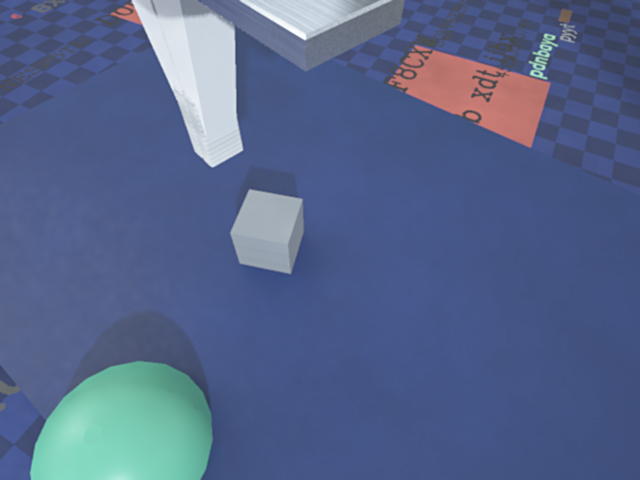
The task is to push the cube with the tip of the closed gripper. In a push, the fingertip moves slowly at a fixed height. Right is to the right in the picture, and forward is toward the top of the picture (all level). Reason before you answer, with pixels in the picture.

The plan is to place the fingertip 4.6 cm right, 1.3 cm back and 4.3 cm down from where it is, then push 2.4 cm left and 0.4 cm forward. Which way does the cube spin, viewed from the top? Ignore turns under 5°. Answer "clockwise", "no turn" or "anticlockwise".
Center of mass: (270, 232)
Path: (331, 240) to (281, 233)
The line of the push goes through the center of mass.
That leaves almost no lever to turn it.
Answer: no turn
